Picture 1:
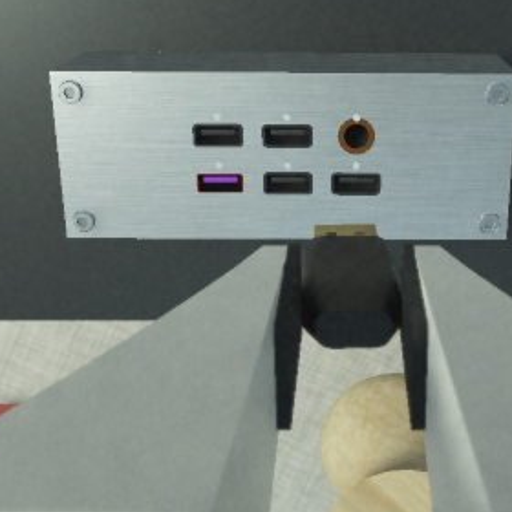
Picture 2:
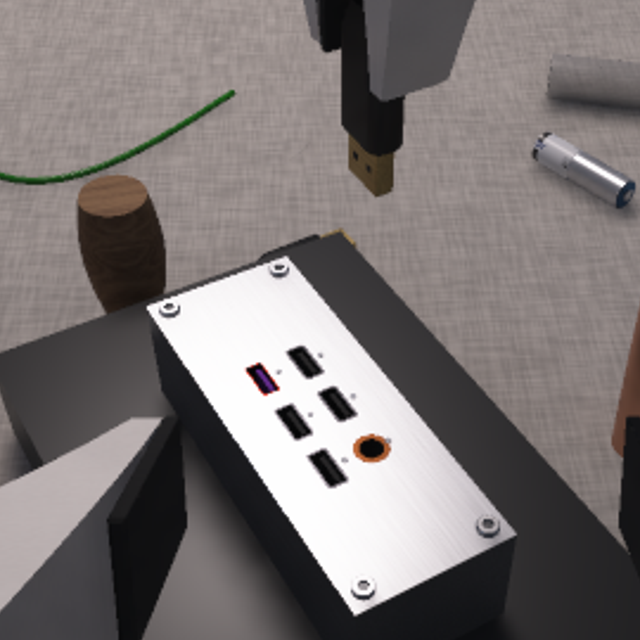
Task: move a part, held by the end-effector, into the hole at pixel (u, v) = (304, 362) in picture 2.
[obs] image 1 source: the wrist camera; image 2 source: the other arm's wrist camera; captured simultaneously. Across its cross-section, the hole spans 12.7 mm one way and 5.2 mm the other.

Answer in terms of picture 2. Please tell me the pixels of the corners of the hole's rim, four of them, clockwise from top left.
(286, 352), (302, 345), (322, 372), (307, 378)
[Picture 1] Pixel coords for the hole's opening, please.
(218, 135)
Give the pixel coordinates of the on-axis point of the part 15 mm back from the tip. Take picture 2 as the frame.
(371, 123)
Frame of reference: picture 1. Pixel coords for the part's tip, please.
(344, 235)
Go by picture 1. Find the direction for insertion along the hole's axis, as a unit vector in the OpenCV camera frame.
[-0.01, -0.35, 0.94]
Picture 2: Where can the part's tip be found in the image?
(370, 180)
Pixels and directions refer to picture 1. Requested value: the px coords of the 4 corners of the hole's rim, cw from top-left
(194, 126), (240, 126), (240, 144), (195, 144)
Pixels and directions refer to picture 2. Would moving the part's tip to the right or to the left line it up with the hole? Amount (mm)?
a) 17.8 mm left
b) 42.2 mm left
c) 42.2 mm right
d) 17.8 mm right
a
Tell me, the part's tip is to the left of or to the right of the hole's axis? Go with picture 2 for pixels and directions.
right
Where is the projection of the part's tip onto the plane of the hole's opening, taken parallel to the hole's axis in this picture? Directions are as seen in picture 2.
(368, 438)
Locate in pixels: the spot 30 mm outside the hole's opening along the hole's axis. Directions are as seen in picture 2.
(300, 284)
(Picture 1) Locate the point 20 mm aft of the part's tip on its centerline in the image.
(348, 273)
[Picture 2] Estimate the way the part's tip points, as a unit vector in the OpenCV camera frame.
[-0.04, 0.65, 0.76]
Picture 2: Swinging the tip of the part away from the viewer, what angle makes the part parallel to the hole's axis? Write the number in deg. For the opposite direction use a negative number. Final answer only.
-2
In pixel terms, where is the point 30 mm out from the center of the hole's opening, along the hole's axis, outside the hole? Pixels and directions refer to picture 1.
(202, 163)
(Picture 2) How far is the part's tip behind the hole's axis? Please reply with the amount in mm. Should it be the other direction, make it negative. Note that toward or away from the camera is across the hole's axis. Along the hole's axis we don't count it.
-30.7
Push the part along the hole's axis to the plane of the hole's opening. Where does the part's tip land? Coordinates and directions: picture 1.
(343, 132)
